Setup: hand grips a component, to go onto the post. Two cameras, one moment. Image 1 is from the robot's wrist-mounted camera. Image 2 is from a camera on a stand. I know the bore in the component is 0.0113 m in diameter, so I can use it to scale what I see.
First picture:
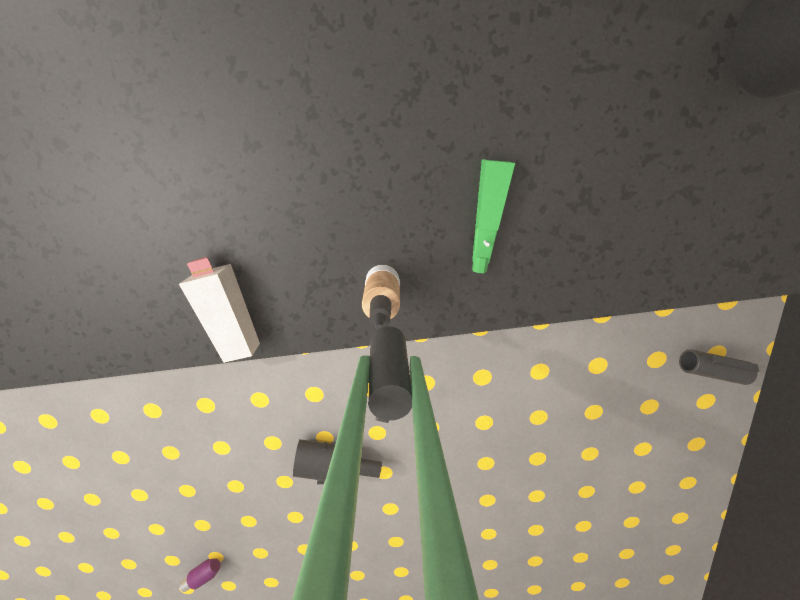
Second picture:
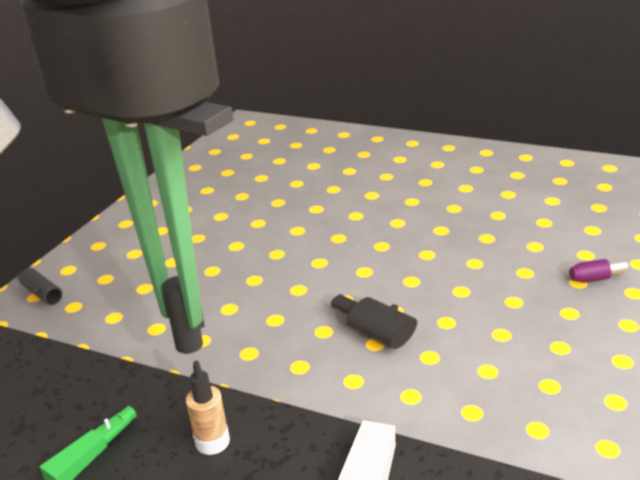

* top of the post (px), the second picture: (195, 362)
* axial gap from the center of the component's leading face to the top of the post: 8.4 mm
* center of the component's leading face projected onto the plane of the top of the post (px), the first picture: (388, 331)
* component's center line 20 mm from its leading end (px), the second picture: (182, 312)
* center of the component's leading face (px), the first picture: (388, 341)
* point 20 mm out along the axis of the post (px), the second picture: (189, 331)
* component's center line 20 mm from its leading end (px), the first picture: (389, 370)

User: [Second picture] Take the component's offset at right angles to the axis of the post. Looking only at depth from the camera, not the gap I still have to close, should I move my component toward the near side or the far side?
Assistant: Toward the near side.

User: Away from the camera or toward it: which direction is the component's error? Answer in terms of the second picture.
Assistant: Away from the camera.

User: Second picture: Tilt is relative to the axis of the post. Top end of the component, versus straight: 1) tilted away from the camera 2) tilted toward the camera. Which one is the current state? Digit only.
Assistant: 1

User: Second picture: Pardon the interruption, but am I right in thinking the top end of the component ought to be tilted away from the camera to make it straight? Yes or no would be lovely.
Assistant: No
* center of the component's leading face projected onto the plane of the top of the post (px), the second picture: (192, 358)
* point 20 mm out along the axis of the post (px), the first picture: (377, 352)
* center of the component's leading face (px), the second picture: (189, 345)

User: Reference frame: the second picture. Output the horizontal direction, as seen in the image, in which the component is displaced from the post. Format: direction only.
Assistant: left

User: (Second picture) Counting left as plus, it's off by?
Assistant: 1.3 mm
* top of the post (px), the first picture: (379, 327)
